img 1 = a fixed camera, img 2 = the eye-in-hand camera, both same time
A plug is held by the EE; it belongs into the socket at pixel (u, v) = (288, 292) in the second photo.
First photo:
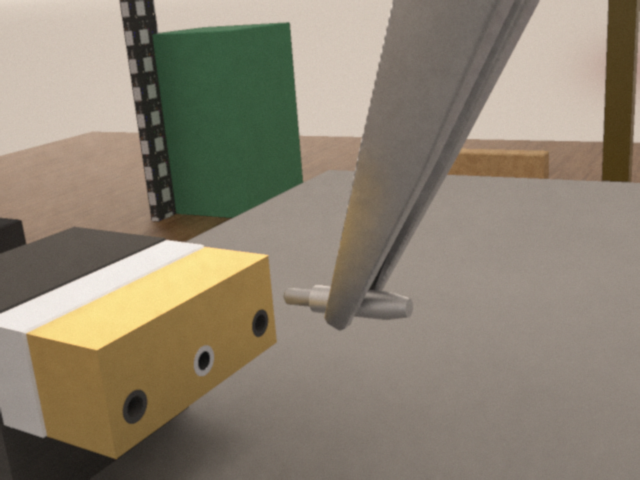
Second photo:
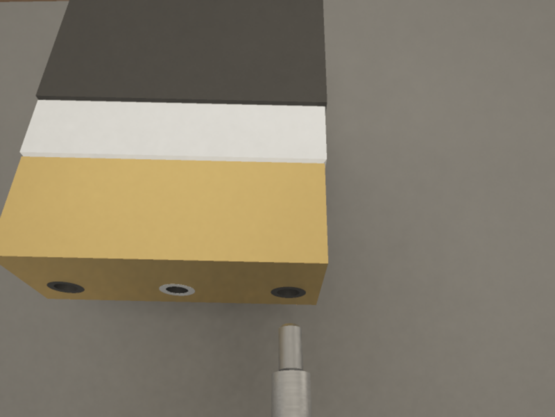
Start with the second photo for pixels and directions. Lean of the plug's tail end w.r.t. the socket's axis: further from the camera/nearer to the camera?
Nearer
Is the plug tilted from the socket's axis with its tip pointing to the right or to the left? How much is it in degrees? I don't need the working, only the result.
1° left
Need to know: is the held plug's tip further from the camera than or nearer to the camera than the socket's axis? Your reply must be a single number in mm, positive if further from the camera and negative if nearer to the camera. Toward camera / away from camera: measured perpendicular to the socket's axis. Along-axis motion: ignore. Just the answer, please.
-11.5
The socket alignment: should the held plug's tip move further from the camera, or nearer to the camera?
Further
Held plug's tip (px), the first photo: (286, 295)
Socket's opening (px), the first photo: (260, 323)
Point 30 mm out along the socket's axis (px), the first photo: (337, 337)
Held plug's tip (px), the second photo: (290, 325)
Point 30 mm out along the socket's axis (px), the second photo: (287, 413)
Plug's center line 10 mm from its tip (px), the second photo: (290, 369)
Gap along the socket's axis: 11.9 mm
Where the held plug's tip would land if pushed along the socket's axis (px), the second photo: (290, 277)
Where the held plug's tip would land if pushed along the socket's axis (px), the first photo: (257, 291)
